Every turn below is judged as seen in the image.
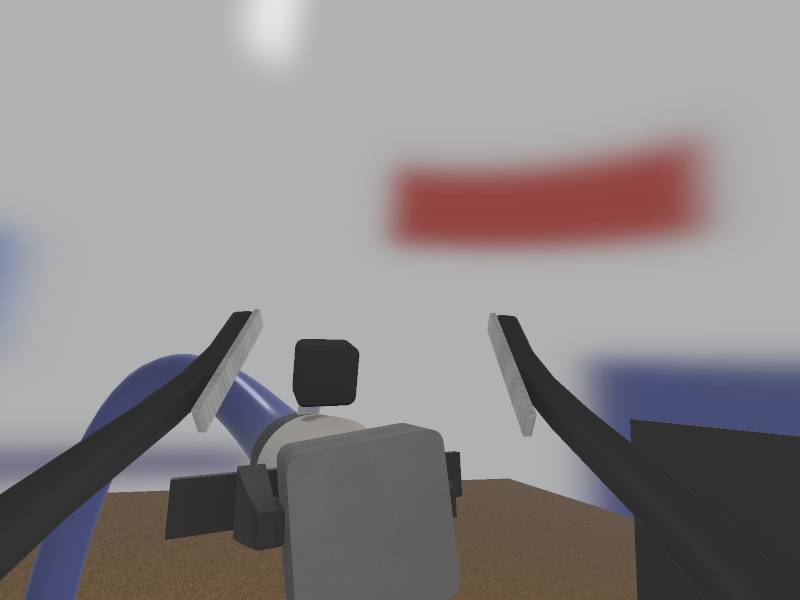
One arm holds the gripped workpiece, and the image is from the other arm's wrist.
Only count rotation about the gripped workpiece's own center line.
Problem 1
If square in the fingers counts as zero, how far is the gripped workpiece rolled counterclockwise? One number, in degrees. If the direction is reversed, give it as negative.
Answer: 6
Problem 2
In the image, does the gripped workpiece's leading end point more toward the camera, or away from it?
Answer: Toward
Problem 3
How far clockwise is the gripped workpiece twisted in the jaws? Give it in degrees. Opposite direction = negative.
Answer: -6
